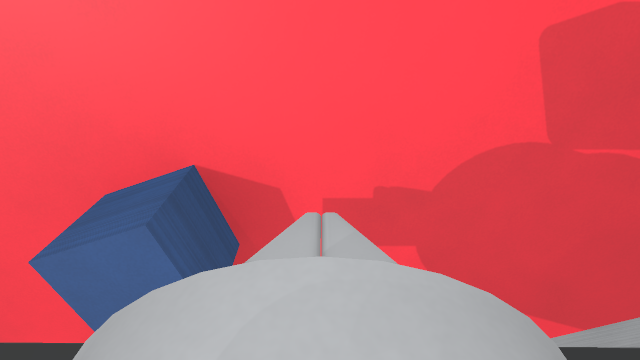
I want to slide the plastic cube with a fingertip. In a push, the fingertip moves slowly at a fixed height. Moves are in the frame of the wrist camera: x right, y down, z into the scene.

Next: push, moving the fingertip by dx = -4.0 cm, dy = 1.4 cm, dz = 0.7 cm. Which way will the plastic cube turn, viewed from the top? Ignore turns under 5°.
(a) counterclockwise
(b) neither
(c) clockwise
b

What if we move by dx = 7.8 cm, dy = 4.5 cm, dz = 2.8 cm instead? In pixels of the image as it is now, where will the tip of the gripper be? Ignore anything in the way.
(541, 339)

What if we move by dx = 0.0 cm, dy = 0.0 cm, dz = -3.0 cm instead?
(321, 239)
